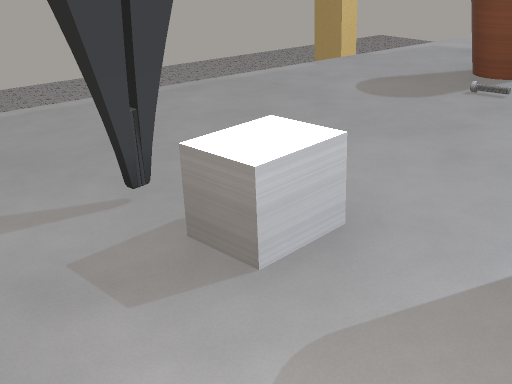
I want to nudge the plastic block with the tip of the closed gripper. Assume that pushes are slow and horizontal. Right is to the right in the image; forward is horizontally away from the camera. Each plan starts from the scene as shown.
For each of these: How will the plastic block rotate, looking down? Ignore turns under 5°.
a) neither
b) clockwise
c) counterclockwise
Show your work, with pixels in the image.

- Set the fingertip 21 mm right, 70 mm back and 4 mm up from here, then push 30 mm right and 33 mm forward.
Center of mass: [265, 185]
Path: [160, 251] to [255, 206]
Looking along the push, its line passes 1 mm left of the center of mass.
That leaves almost no lever to turn it.
Answer: a

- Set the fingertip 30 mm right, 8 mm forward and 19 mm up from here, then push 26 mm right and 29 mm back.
Center of mass: [265, 185]
Path: [206, 134] to [267, 154]
Looking along the push, its line passes 10 mm left of the center of mass.
Pushing on the left turns it clockwise.
Answer: b

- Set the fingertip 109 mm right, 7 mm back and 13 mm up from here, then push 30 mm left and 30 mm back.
Center of mass: [265, 185]
Path: [396, 152] to [330, 182]
Looking along the push, its line passes 19 mm left of the center of mass.
Pushing on the left turns it clockwise.
Answer: b

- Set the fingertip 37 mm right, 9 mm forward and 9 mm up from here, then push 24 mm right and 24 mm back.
Center of mass: [265, 185]
Path: [222, 157] to [279, 174]
Looking along the push, its line passes 17 mm left of the center of mass.
Pushing on the left turns it clockwise.
Answer: b

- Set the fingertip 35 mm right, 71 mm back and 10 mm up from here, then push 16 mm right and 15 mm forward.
Center of mass: [265, 185]
Path: [204, 235] to [253, 213]
Looking along the push, its line passes 12 mm right of the center of mass.
Pushing on the right turns it counterclockwise.
Answer: c

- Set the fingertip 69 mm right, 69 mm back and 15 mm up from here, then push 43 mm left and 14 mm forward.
Center of mass: [265, 185]
Path: [310, 215] to [179, 203]
Looking along the push, its line passes 29 mm left of the center of mass.
Pushing on the left turns it clockwise.
Answer: b

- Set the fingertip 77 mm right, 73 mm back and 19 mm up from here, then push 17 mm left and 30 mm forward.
Center of mass: [265, 185]
Path: [337, 207] to [277, 173]
The line of the push goes through the center of mass.
That leaves almost no lever to turn it.
Answer: a

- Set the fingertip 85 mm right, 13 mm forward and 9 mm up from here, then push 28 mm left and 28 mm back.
Center of mass: [265, 185]
Path: [331, 149] to [269, 174]
Looking along the push, its line passes 12 mm right of the center of mass.
Pushing on the right turns it counterclockwise.
Answer: c
